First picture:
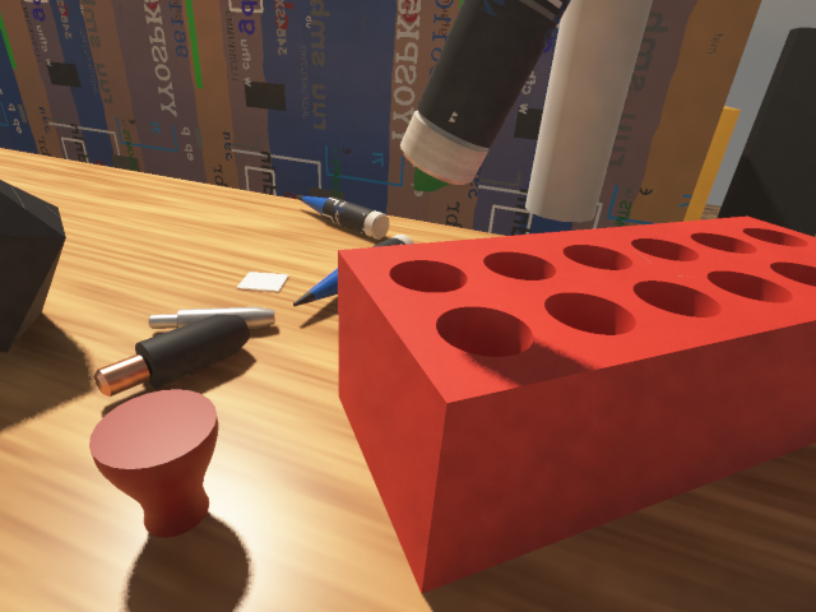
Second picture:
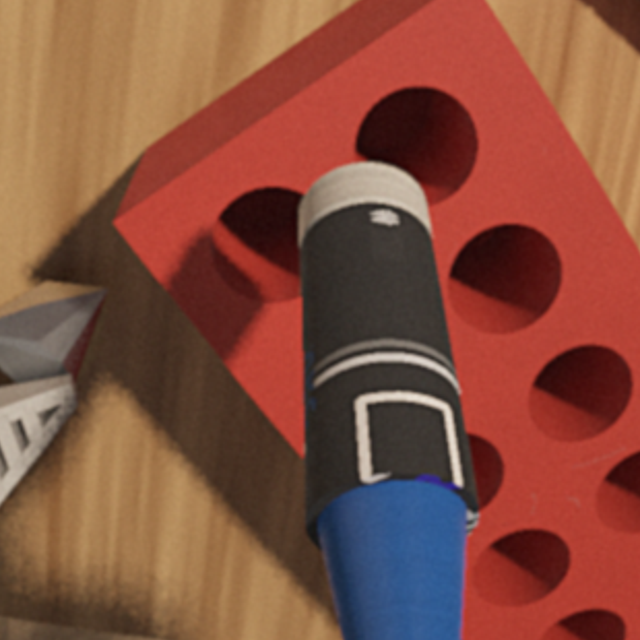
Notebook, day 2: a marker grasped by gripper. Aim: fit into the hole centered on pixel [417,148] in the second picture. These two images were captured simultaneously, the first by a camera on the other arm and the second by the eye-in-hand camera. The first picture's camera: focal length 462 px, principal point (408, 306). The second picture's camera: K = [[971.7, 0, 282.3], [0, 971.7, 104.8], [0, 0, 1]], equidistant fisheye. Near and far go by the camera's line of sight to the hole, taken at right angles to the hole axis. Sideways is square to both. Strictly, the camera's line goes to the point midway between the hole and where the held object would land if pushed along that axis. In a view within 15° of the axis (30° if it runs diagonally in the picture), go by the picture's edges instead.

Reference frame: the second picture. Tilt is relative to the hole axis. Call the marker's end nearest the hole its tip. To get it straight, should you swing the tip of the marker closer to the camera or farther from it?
farther
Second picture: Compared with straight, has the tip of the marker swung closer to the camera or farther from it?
closer
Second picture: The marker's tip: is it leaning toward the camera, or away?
toward
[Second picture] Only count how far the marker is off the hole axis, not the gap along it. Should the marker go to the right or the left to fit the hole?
It should go to the right.
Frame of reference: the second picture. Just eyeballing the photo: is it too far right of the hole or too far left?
It's too far left.
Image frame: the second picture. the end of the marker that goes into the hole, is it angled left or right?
right
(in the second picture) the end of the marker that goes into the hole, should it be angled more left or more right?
left
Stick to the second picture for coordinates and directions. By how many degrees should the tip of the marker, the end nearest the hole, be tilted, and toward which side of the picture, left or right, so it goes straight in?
12° to the left
